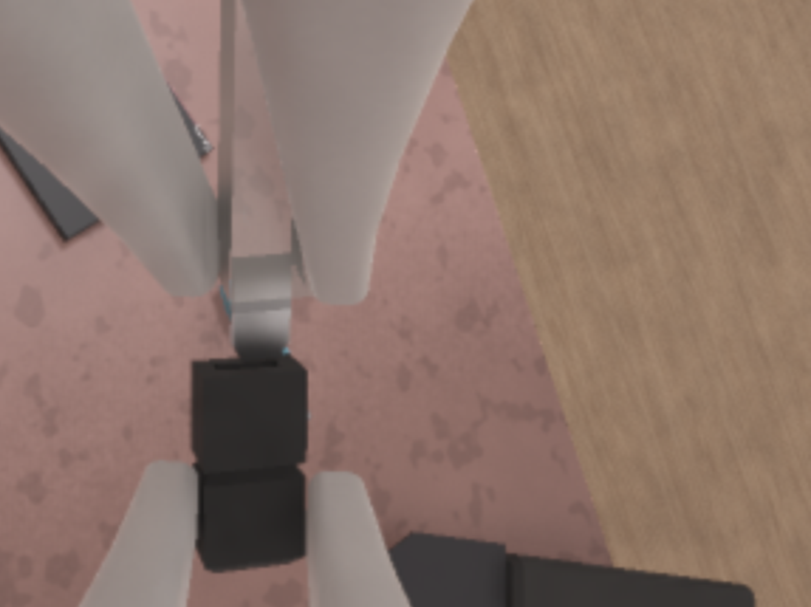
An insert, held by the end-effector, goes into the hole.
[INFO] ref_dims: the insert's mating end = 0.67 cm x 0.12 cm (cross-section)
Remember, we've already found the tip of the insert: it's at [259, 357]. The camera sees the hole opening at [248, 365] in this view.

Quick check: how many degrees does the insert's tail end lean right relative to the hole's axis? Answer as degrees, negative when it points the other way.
1.0
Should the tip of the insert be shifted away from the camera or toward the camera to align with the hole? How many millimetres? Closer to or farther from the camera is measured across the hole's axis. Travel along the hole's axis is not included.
1.7 mm toward
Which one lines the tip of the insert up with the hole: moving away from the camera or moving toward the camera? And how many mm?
1.7 mm toward
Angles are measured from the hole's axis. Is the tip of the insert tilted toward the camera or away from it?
away
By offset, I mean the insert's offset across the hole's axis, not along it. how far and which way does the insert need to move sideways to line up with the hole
1.3 mm left
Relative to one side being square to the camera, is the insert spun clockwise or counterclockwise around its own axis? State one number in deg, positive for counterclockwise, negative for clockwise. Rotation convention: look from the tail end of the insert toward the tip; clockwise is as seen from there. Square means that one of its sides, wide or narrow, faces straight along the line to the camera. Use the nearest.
14.0
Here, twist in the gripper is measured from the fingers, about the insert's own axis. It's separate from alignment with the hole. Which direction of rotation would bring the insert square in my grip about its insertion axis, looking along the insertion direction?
Clockwise
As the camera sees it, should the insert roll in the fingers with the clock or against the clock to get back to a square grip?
with the clock
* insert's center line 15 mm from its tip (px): [262, 241]
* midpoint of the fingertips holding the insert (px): [267, 255]
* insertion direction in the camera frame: [0.01, 0.99, 0.13]
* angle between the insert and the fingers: 40.5°
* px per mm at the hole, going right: 8.8
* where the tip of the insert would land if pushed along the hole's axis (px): [259, 360]
